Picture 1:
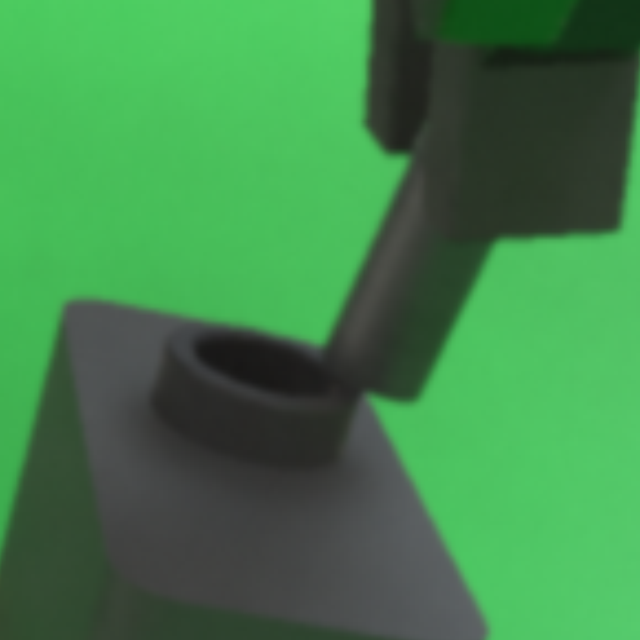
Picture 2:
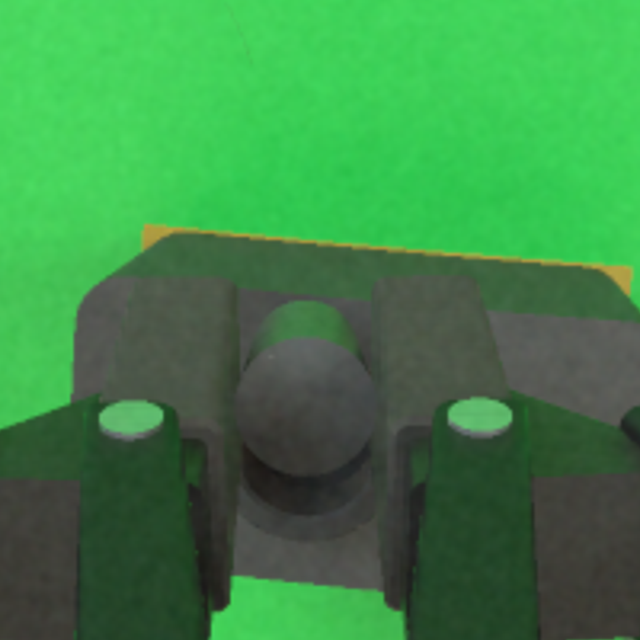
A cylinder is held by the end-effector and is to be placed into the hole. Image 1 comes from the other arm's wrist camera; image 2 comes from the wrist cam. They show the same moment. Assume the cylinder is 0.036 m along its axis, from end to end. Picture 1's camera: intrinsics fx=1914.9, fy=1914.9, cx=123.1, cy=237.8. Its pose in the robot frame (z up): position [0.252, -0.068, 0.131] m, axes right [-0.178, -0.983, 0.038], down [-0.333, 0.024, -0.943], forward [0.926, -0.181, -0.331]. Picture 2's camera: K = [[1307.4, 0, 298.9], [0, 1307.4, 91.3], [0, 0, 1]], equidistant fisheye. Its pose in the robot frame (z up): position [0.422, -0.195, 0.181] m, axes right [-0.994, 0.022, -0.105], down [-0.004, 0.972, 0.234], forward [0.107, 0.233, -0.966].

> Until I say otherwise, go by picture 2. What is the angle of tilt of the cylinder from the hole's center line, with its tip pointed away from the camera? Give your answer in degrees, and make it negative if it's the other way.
7
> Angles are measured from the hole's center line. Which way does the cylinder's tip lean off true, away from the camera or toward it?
Away
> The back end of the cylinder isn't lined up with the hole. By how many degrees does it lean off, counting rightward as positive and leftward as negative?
+3°
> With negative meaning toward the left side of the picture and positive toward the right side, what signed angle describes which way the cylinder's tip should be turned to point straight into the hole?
+3°
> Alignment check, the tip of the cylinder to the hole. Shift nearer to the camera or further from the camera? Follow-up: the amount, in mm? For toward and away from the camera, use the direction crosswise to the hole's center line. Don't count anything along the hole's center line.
11.7 mm further
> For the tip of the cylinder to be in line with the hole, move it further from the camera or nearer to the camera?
further
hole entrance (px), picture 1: [264, 363]
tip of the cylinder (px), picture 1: [371, 373]
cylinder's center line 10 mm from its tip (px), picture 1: [407, 295]
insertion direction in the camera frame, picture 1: [-0.24, 0.92, 0.30]
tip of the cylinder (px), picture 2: [305, 353]
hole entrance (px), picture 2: [305, 454]
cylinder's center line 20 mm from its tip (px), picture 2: [305, 380]
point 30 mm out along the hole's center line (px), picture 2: [277, 550]
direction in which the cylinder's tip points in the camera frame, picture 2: [0.00, 0.07, 1.00]
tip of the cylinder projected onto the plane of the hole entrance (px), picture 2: [306, 351]
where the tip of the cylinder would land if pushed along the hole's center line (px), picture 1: [368, 380]
